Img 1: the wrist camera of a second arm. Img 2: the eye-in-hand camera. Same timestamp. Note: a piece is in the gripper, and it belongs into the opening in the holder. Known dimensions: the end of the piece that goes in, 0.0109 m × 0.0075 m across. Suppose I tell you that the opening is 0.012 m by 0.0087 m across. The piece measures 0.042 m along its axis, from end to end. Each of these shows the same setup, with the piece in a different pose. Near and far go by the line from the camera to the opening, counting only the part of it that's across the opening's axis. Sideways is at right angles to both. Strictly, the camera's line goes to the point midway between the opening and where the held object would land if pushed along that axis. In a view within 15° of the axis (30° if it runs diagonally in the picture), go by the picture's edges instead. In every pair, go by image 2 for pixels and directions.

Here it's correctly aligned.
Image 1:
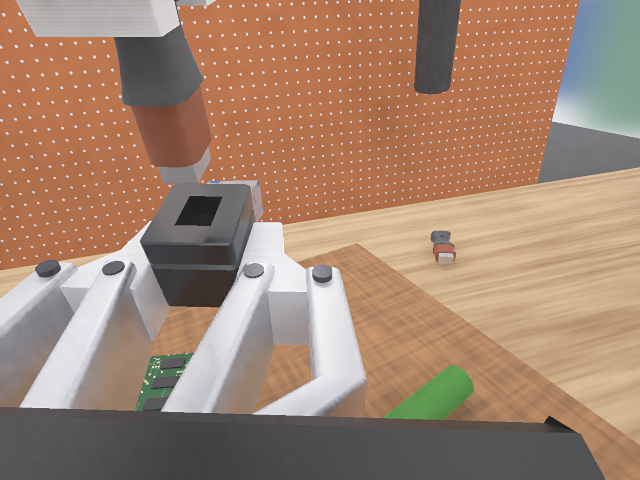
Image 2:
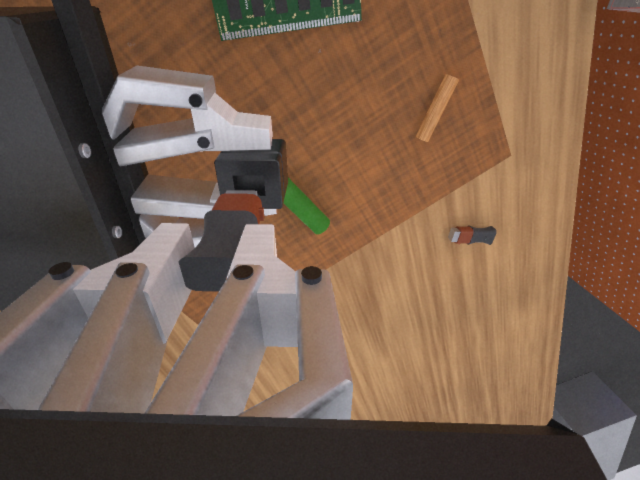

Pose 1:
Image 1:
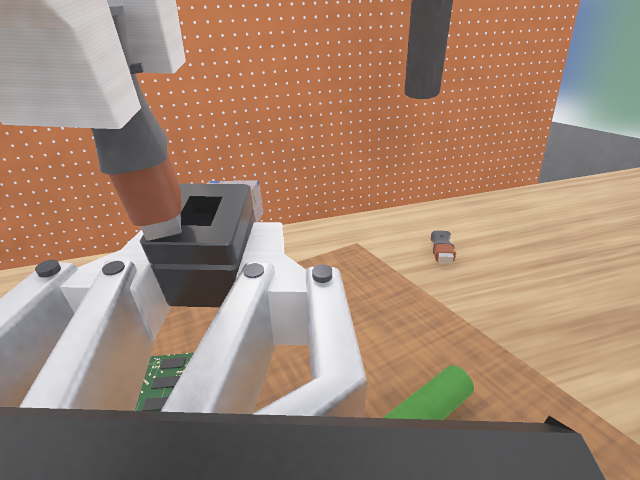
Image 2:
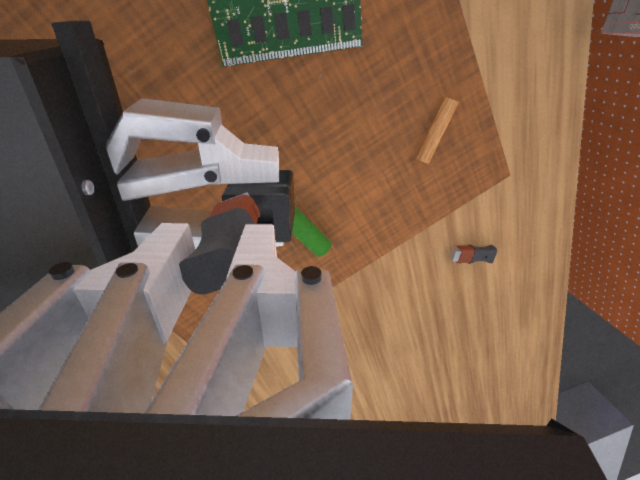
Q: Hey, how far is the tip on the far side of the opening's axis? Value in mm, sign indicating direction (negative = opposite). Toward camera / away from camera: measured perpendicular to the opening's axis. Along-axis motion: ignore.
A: -3.4
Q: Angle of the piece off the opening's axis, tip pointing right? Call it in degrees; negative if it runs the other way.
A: -1
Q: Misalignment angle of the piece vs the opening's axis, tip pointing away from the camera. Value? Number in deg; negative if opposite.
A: 3
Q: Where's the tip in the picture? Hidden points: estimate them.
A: [238, 205]
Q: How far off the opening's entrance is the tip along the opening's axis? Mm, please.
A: 0.5 mm
